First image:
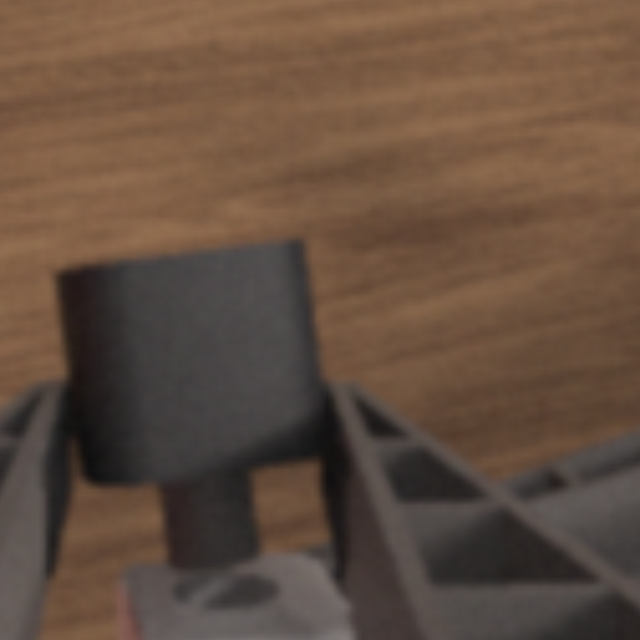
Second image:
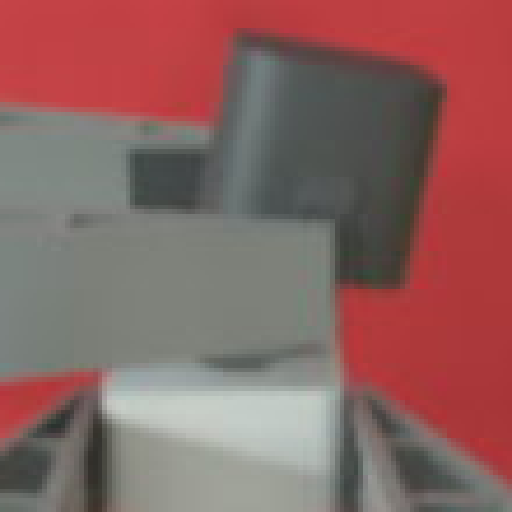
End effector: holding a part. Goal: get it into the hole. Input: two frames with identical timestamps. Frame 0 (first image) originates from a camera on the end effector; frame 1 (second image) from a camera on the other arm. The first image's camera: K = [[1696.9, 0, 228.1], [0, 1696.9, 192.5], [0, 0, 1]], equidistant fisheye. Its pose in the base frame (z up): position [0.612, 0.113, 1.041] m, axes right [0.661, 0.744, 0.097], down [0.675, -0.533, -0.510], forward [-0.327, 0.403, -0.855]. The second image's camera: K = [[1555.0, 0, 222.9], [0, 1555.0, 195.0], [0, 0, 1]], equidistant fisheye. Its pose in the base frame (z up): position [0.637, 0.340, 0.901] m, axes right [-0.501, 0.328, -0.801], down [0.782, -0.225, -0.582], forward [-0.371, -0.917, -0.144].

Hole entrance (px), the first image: (226, 590)
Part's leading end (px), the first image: (215, 561)
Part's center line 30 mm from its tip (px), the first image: (181, 298)
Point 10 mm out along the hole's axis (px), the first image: (224, 504)
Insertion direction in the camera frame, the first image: [0.02, 0.99, 0.11]
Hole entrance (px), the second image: (242, 353)
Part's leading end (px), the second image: (277, 337)
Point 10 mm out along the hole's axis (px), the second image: (242, 275)
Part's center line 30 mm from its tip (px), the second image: (327, 95)
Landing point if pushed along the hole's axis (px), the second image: (277, 352)
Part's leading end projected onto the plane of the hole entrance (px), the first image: (215, 578)
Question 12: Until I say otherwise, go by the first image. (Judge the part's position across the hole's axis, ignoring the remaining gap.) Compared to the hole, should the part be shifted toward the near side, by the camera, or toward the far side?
Toward the near side, 4.2 mm.
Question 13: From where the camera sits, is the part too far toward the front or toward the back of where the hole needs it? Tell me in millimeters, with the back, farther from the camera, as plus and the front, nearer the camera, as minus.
+4.2 mm
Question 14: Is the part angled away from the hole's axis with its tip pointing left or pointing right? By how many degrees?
Right, 6.1°
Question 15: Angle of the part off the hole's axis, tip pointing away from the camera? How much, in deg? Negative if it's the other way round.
-10.0
